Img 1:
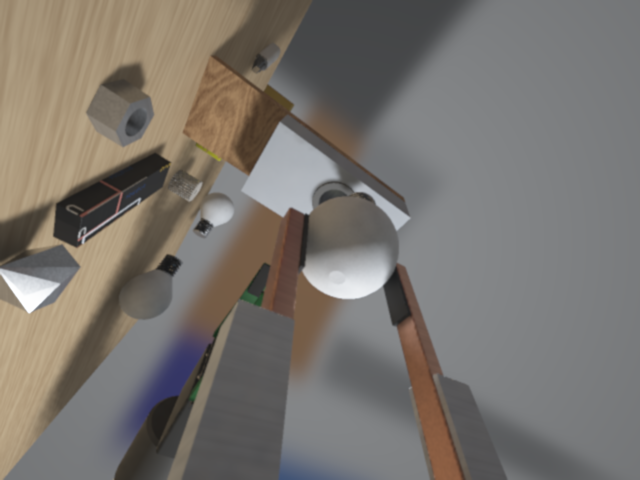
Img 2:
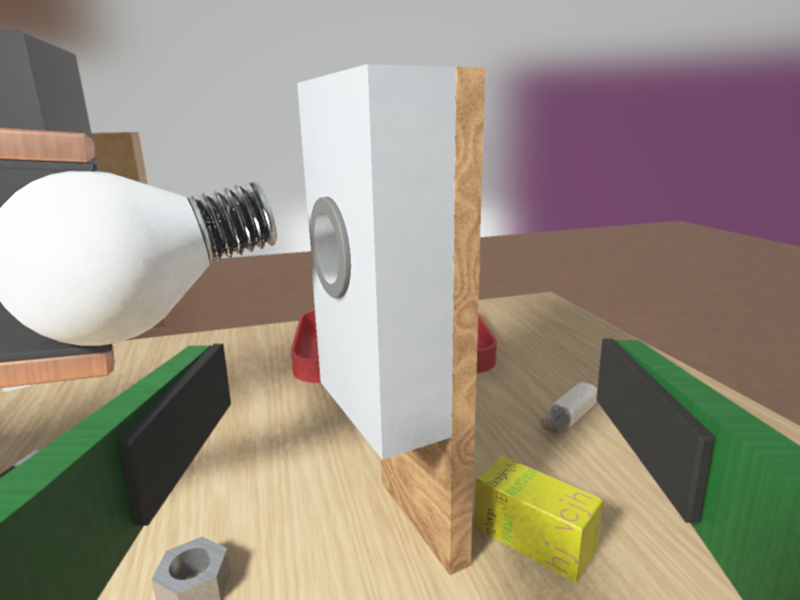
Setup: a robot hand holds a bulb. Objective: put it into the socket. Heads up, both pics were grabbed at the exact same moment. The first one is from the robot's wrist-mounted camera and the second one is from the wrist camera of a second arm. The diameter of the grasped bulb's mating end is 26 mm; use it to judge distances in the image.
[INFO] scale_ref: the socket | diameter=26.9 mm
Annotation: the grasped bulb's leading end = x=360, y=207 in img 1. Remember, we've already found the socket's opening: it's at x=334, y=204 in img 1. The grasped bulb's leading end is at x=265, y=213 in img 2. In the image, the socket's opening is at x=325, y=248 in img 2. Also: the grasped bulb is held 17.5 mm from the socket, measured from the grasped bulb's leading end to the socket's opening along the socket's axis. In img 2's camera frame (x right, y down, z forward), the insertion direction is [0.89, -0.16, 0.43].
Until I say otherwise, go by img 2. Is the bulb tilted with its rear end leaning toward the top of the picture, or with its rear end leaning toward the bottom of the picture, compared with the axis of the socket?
Down

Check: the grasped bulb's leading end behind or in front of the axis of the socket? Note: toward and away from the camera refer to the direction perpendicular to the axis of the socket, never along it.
Behind

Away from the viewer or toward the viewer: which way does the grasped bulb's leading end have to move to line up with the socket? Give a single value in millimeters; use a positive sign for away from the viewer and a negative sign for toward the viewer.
-15.2
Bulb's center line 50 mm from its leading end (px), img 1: x=349, y=238
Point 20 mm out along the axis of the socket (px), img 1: x=333, y=215
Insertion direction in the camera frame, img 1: [0.09, -0.57, 0.81]
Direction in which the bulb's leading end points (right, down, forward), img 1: [0.24, -0.50, 0.83]
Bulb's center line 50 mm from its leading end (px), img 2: x=127, y=250
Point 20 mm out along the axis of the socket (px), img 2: x=273, y=255
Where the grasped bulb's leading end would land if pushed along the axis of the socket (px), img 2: x=308, y=209
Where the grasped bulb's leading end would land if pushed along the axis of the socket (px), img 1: x=359, y=197
